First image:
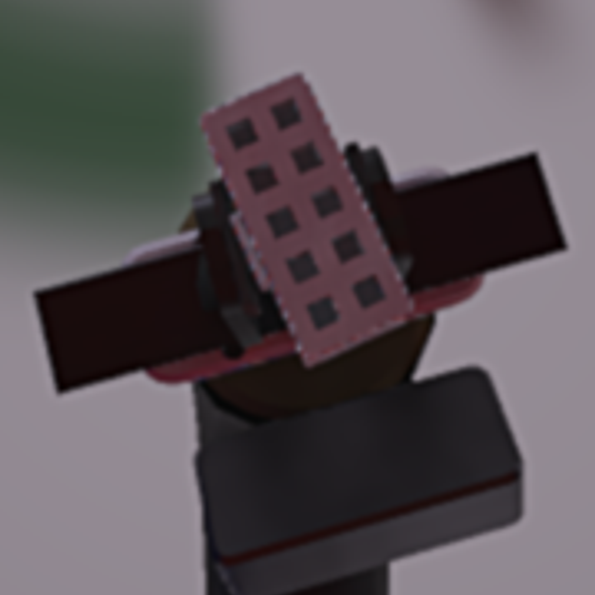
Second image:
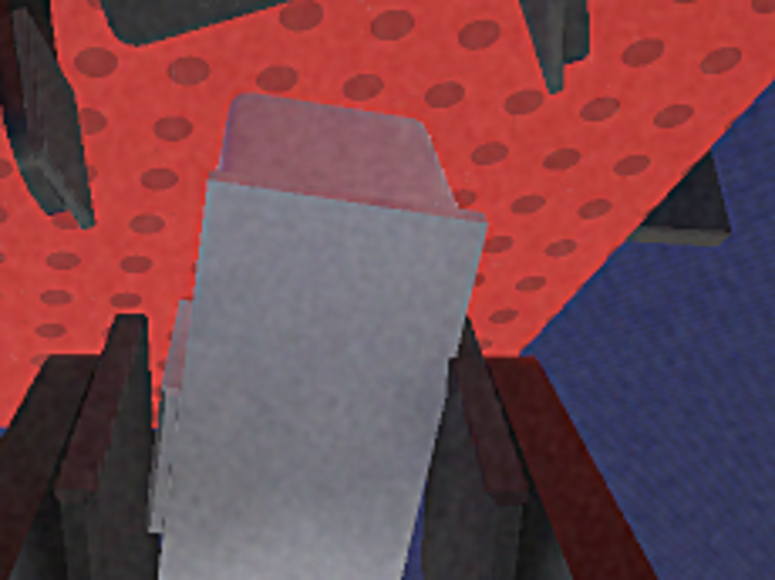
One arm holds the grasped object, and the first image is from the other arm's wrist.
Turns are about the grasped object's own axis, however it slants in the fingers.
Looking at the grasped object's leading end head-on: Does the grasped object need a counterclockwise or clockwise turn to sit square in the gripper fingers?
clockwise
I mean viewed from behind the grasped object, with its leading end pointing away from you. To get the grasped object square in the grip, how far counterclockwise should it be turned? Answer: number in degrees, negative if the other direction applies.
8.9
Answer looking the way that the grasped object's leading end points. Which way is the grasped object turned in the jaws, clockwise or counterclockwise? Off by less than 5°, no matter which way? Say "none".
clockwise
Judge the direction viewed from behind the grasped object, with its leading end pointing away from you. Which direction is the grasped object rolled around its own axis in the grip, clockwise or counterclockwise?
clockwise
